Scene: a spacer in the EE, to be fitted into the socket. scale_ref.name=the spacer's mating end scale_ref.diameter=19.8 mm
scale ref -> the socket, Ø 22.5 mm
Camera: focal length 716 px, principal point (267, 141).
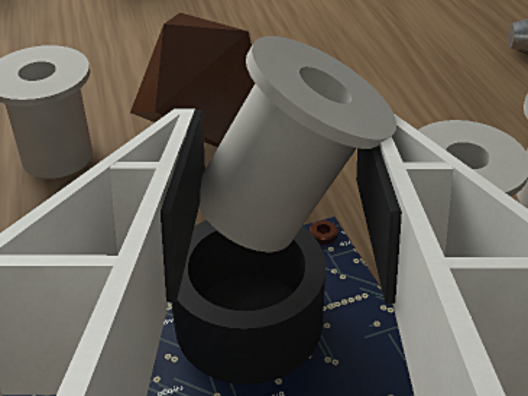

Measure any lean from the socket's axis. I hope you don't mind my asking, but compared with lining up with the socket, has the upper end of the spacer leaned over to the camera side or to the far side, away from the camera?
Far side

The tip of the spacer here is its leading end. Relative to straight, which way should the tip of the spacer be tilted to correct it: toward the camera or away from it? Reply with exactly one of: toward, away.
away

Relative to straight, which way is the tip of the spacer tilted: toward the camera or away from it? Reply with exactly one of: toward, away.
toward

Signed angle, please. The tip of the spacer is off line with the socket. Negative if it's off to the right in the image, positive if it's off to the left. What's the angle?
29°

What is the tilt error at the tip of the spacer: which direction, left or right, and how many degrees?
Left, 29°
